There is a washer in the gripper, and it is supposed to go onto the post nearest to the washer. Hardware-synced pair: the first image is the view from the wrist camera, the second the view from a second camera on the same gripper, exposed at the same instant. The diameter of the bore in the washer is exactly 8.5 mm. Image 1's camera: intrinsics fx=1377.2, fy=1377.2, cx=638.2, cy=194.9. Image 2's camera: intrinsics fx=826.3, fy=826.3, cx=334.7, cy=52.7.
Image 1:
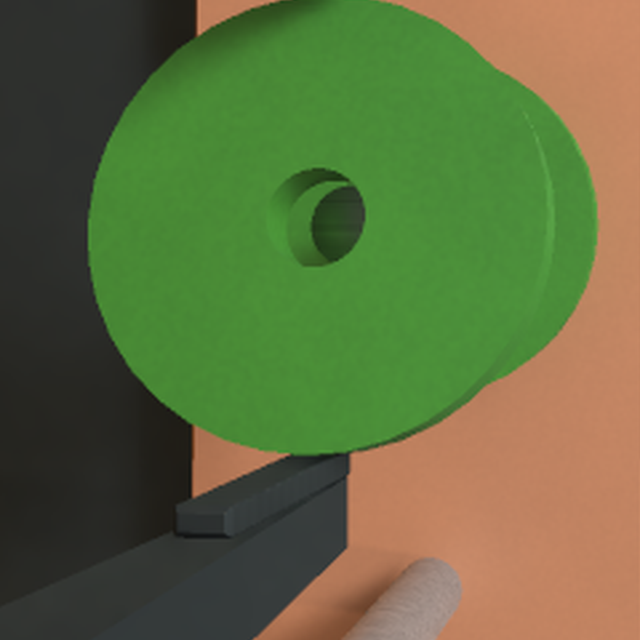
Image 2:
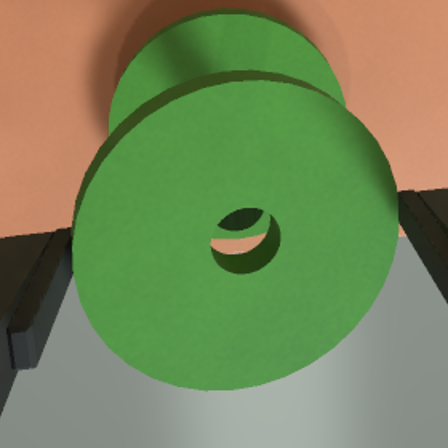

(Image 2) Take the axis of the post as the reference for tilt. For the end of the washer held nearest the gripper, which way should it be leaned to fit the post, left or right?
left
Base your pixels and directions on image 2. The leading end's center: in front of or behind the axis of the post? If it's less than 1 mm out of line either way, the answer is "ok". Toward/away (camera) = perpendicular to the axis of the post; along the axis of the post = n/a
ok
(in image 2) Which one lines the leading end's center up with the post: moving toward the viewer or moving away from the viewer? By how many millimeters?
0 mm
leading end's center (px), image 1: [333, 227]
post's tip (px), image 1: [351, 226]
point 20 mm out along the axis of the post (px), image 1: [282, 229]
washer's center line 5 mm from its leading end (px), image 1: [317, 218]
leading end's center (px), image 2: [236, 222]
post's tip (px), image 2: [235, 204]
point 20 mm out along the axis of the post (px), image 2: [241, 279]
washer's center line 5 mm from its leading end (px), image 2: [245, 239]
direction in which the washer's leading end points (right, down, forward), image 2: [-0.32, -0.22, 0.92]
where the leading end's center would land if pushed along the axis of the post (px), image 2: [235, 204]
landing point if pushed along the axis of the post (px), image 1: [351, 227]
